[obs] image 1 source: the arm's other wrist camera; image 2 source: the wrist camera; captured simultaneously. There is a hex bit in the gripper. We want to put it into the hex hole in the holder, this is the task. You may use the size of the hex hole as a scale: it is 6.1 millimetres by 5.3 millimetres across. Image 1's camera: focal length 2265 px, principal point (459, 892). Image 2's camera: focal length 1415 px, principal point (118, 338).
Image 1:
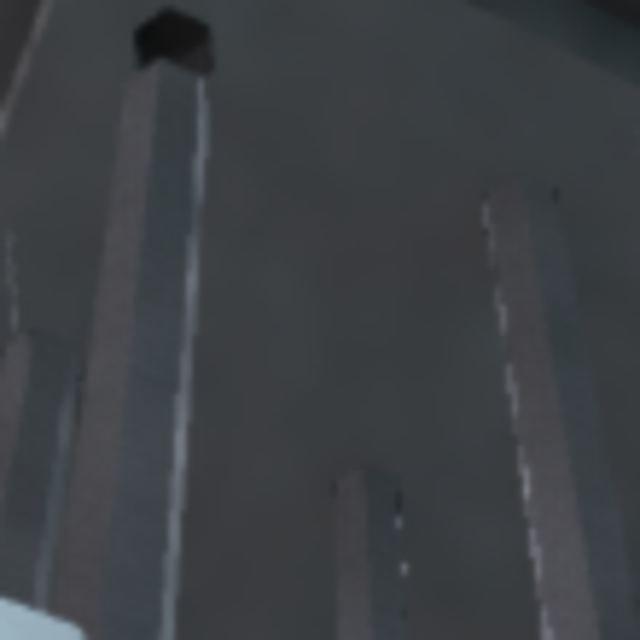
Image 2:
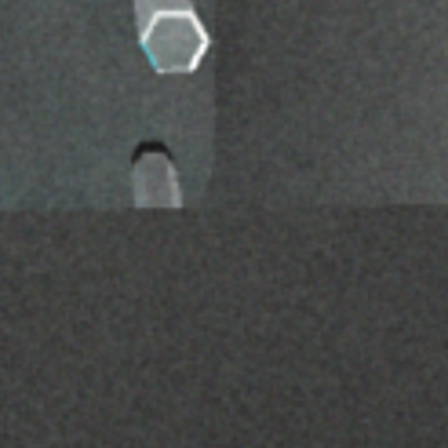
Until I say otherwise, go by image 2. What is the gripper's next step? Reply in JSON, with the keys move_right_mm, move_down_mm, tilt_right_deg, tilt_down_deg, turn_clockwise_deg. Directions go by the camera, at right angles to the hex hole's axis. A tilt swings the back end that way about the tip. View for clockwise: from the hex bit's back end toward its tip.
{"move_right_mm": -0.1, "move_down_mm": 0.1, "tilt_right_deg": 0, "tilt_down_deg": 0, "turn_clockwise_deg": 0}
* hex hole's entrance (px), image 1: (174, 50)
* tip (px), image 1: (167, 99)
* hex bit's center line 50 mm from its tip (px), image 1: (125, 516)
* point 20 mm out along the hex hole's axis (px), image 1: (161, 176)
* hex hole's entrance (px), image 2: (151, 158)
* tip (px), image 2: (154, 171)
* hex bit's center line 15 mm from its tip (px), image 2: (157, 198)
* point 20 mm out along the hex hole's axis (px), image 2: (156, 193)
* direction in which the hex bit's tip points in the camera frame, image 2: [0.00, -0.33, 0.94]
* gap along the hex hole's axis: 8 mm
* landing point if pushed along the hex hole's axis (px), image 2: (152, 158)
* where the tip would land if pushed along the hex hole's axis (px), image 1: (172, 51)
